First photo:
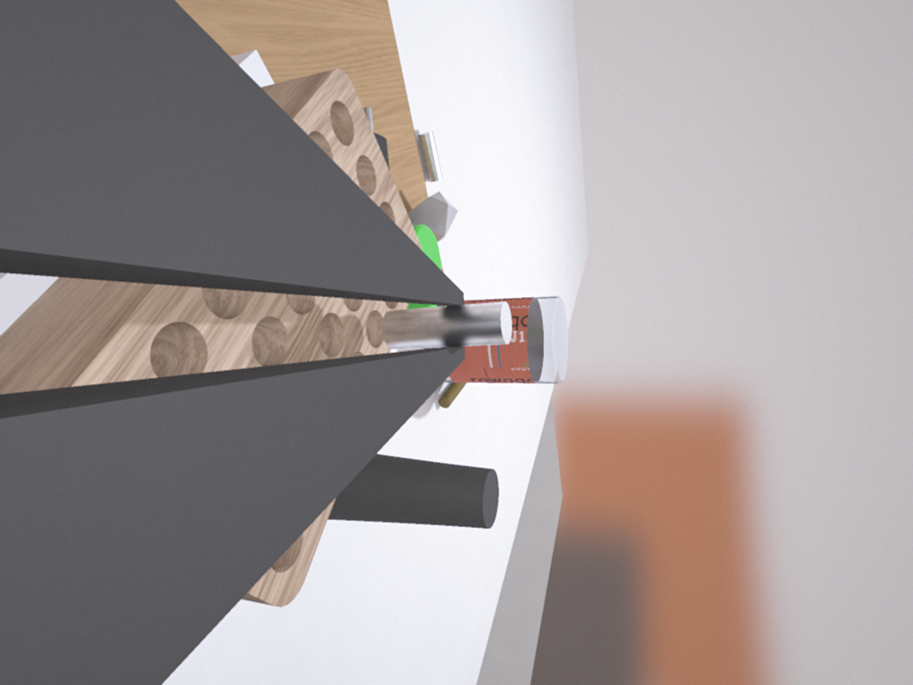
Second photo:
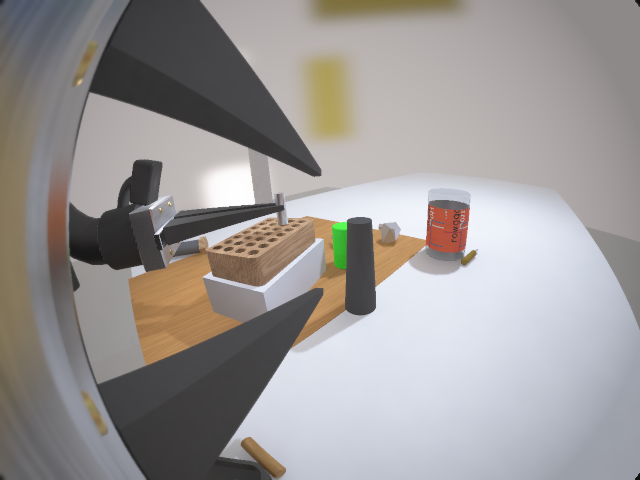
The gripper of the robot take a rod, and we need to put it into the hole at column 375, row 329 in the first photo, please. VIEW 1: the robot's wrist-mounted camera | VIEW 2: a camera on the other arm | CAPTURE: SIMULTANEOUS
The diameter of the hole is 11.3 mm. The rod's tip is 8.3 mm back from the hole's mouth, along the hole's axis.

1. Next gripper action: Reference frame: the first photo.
Shift the rod 6 mm farther from the camera. Then slide it straight in.
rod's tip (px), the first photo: (391, 329)
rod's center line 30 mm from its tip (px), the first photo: (494, 323)
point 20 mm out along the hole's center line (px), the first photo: (437, 327)
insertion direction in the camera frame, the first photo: [-0.94, 0.02, 0.34]
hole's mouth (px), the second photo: (288, 229)
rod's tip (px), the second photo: (283, 223)
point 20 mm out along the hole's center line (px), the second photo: (286, 212)
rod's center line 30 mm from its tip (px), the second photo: (279, 196)
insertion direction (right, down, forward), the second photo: [0.08, 0.93, 0.35]
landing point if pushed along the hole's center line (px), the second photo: (283, 230)
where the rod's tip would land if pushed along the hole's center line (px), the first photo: (366, 330)
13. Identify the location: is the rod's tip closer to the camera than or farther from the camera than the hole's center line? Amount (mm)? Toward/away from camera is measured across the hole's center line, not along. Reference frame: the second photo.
closer, 1 mm
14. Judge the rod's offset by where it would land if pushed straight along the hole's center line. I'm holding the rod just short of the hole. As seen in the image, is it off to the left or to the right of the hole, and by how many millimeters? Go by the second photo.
To the left, 5 mm
